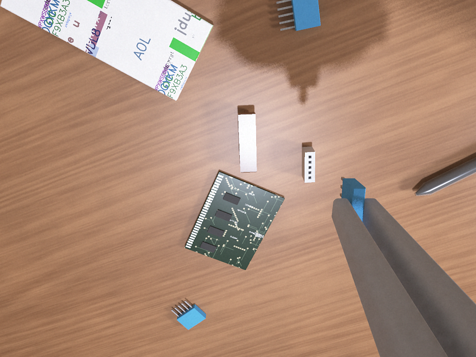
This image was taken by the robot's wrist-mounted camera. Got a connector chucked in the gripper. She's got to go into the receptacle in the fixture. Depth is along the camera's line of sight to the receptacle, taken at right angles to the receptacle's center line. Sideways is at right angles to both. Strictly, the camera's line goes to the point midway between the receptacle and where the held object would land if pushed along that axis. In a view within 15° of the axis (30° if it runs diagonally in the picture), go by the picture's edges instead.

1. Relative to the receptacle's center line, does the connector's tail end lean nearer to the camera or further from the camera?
Nearer
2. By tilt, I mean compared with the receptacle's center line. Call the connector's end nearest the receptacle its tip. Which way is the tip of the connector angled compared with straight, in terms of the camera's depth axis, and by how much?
Away from the camera, 7°
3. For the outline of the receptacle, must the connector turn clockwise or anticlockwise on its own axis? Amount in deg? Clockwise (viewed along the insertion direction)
4° anticlockwise
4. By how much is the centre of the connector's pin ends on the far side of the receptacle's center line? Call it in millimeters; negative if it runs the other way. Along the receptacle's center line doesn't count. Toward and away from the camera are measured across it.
-16
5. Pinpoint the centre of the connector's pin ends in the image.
x=341, y=194
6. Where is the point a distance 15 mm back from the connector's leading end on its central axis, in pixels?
x=351, y=206
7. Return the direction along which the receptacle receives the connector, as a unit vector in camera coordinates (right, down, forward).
[0.00, -0.39, 0.92]
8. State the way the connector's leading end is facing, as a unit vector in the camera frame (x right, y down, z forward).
[0.01, -0.26, 0.97]
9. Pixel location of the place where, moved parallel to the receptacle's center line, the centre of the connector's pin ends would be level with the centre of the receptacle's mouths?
x=308, y=140
